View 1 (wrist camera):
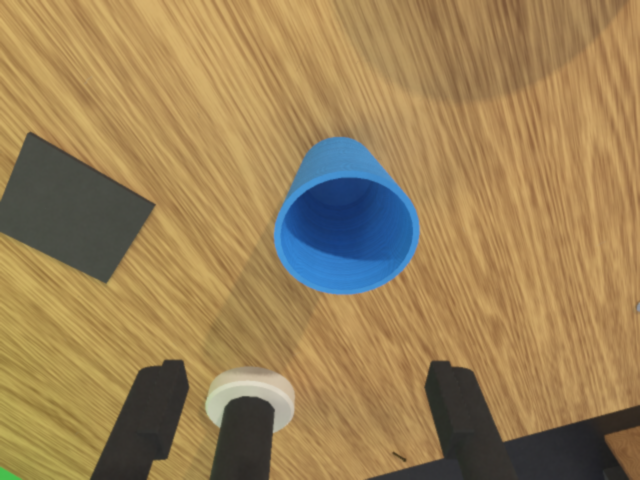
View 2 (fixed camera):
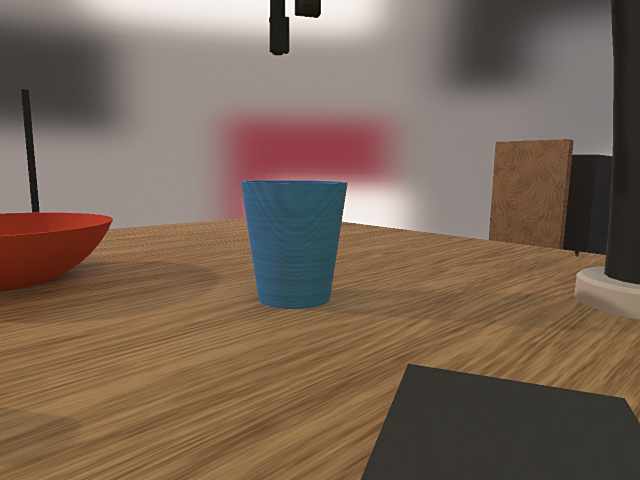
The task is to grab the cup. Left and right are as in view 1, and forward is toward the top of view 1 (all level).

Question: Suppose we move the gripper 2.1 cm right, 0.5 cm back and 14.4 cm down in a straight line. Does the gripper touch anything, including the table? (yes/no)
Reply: yes
